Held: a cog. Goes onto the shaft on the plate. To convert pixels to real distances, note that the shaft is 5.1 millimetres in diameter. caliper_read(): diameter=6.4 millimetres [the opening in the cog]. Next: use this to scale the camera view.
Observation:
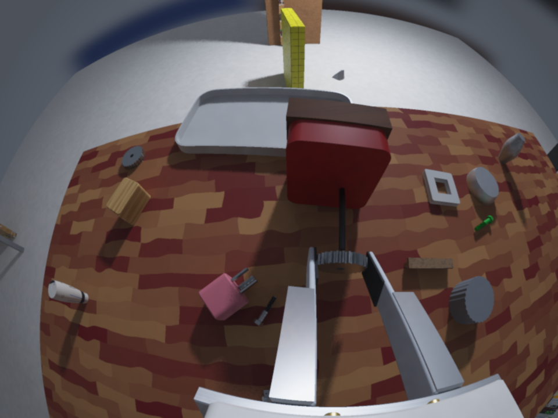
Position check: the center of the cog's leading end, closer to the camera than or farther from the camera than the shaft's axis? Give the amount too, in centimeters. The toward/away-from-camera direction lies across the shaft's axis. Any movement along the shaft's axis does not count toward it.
Hard to tell from this view: somewhere between 0.3 cm closer and 0.8 cm farther. I'd look again from closer, or from another side.
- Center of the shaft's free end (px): [342, 249]
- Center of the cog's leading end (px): [341, 258]
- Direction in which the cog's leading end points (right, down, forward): [0.13, -0.88, 0.45]
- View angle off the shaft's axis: 72°
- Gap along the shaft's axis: 0.7 cm
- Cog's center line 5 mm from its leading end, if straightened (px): [340, 264]
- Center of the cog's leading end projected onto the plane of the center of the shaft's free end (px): [341, 249]
